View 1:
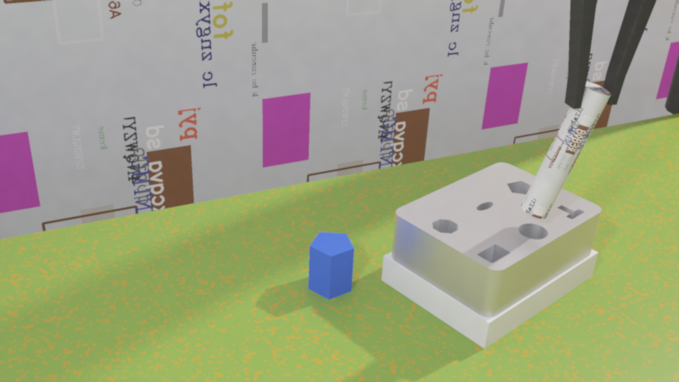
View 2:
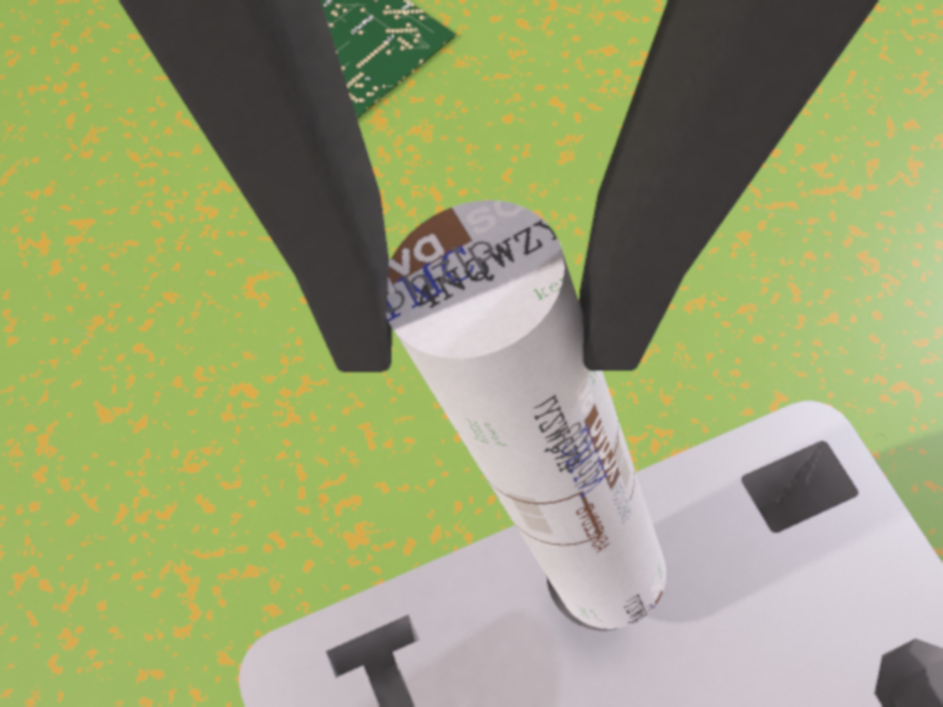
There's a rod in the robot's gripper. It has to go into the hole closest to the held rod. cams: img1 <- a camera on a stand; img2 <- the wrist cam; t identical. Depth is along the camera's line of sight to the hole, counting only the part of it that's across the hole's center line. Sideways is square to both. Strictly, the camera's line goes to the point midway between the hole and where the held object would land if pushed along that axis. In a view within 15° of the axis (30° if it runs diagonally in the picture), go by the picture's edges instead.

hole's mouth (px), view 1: (533, 231)
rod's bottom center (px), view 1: (533, 210)
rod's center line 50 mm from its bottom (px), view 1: (562, 154)
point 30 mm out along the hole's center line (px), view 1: (539, 197)
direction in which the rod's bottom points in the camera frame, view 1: [-0.31, 0.83, 0.46]
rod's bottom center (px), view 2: (610, 574)
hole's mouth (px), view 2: (600, 576)
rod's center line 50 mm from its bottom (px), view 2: (561, 469)
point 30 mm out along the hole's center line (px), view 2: (617, 532)
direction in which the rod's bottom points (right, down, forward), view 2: [0.26, 0.49, 0.83]
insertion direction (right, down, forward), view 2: [0.00, 0.45, 0.89]
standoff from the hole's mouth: 16.0 mm
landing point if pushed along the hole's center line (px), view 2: (601, 595)
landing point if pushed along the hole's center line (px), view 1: (530, 228)
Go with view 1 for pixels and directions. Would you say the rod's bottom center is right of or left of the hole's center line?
left
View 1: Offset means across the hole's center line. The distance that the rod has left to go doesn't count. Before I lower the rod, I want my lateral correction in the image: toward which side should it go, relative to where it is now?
The right.
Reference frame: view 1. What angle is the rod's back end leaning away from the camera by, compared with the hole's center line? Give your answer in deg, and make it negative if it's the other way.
6
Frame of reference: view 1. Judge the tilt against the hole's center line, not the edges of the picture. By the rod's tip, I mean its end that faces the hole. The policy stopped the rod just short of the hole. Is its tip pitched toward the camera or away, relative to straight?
Its tip is pitched toward the camera.
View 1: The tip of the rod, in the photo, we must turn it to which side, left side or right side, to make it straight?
right
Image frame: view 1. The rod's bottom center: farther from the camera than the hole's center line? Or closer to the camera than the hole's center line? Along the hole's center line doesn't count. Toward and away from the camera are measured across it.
farther
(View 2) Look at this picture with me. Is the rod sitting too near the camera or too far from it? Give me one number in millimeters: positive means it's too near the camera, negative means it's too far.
+3.5 mm
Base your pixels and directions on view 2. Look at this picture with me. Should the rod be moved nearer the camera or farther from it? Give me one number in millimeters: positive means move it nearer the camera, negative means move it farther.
-3.5 mm
